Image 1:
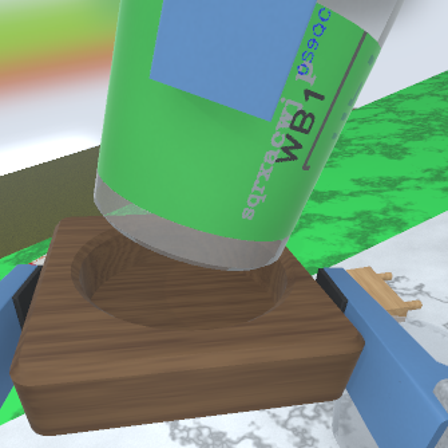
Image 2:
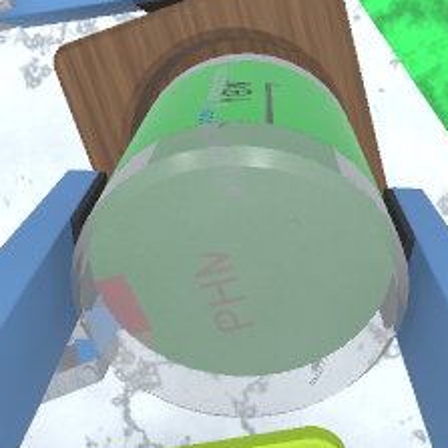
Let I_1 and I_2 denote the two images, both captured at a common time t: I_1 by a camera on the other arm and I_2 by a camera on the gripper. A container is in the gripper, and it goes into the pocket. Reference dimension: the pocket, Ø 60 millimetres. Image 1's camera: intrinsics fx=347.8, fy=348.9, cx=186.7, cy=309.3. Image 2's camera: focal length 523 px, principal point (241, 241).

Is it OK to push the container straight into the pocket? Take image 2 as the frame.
Not yet. Swing the container's back end 4 degrees left and 14 degrees toward the top of the picture, pivoting on its leading end. Move the container 4.3 mm left. Then slide it straight in.
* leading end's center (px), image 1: (189, 223)
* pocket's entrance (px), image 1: (184, 259)
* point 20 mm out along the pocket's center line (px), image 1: (186, 190)
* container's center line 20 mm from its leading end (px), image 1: (211, 151)
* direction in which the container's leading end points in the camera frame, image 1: [-0.28, 0.79, 0.55]
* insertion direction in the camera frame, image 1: [-0.03, 0.80, 0.60]
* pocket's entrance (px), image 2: (234, 152)
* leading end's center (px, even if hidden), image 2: (246, 161)
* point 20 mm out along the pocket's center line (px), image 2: (224, 164)
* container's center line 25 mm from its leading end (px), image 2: (243, 206)
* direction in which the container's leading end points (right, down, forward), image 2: [0.03, -0.53, 0.85]
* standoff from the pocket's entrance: 9.4 mm
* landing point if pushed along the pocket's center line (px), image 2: (249, 155)
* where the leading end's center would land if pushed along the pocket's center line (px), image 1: (188, 253)

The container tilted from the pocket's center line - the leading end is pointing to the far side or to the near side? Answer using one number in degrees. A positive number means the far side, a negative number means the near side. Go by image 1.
-2

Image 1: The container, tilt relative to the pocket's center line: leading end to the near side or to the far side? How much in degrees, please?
2 degrees to the near side
